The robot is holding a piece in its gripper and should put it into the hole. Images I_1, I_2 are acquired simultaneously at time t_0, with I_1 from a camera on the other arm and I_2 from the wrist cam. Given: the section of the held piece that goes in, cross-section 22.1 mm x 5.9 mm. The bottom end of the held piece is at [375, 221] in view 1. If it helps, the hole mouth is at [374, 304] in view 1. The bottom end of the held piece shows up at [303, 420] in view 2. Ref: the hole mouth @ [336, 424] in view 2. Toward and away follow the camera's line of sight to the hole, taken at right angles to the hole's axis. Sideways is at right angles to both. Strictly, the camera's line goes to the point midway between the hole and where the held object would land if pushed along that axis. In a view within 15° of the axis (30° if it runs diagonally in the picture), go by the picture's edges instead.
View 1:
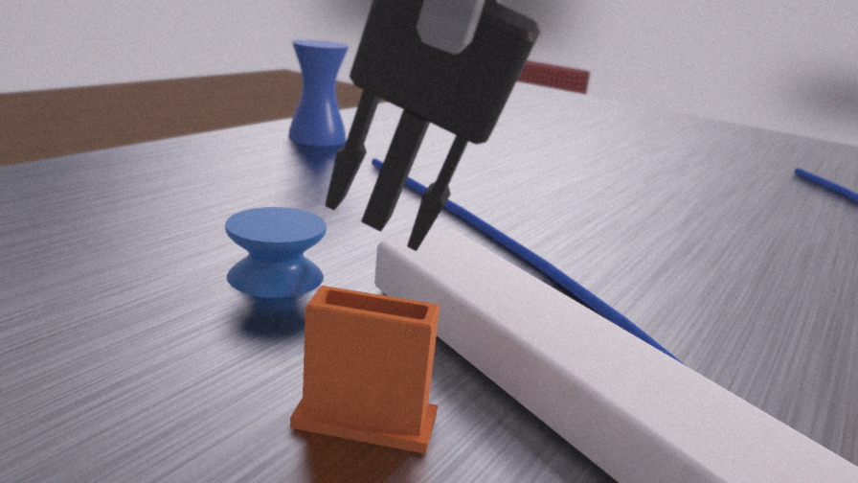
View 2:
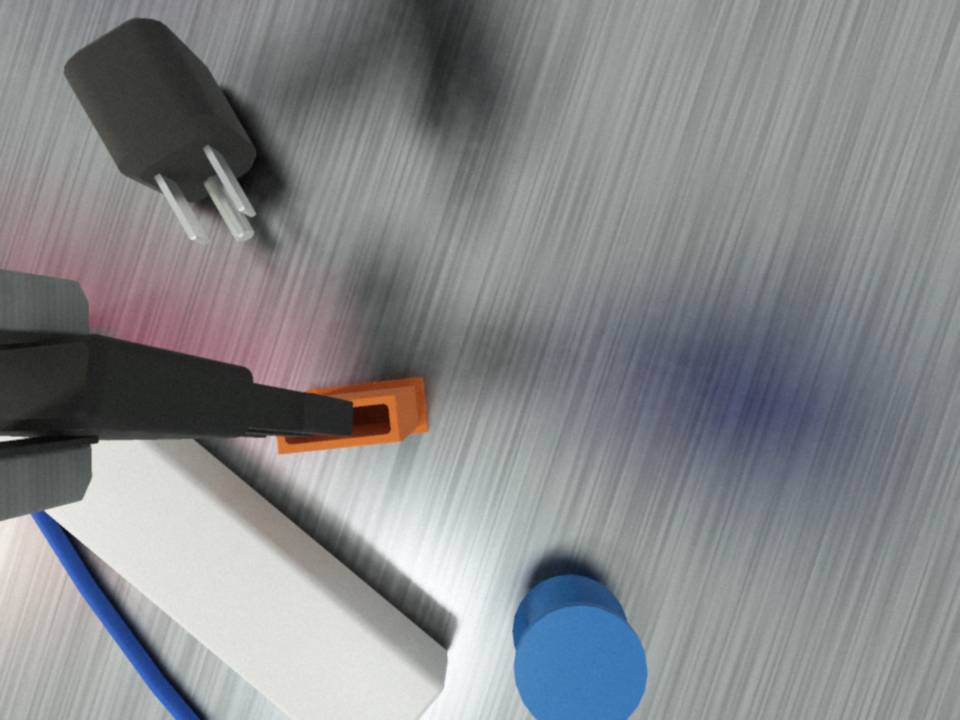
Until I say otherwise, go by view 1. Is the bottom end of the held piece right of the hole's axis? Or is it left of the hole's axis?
Left

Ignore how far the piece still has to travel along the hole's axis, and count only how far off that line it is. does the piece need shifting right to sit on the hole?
yes

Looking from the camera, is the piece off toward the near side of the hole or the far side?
Near side
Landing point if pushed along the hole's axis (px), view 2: [336, 408]
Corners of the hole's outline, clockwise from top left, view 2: [282, 414], [388, 403], [391, 433], [285, 445]
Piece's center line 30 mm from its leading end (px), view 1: [428, 87]

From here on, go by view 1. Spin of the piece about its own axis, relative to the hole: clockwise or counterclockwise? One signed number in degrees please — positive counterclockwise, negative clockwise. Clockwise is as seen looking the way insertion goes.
-4

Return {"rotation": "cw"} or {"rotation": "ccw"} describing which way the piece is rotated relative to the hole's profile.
{"rotation": "cw"}
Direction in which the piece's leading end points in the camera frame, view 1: [-0.34, 0.74, 0.58]

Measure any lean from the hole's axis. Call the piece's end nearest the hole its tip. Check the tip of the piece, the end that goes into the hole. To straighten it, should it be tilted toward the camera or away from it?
Toward the camera
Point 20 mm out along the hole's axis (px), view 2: [304, 438]
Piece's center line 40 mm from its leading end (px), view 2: [70, 393]
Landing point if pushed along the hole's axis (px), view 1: [369, 310]
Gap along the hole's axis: 19.8 mm

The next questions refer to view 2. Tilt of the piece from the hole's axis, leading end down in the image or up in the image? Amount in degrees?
Down, 17 deg

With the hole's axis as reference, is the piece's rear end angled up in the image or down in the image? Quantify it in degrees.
Up, 17 deg

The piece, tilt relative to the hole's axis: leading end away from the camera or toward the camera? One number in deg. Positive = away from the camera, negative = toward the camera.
-14

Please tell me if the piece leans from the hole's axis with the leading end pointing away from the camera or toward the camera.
Toward
